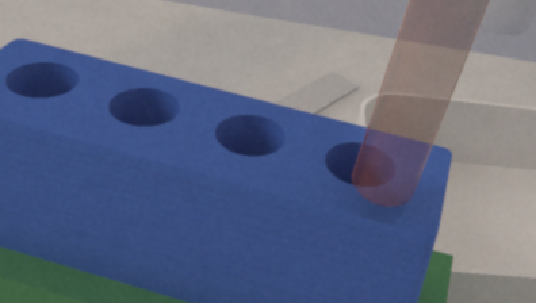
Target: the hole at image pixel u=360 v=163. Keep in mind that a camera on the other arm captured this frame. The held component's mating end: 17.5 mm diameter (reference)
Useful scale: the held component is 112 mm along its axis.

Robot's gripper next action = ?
Swing the held component's rear end 5 deg to the left, pivoting on its lower end. Shift the held component 7.3 mm to the left and 16.4 mm further from the camera. Then push it straight in.
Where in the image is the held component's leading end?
(381, 186)
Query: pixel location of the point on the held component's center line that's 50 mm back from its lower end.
(438, 28)
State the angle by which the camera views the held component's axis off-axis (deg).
53 deg
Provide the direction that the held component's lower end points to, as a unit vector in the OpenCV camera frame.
[-0.24, 0.81, 0.53]
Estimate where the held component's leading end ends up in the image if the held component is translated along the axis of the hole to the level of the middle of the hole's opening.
(377, 203)
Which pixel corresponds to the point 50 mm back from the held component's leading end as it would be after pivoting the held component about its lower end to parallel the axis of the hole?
(419, 24)
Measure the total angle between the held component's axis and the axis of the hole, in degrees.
5 deg
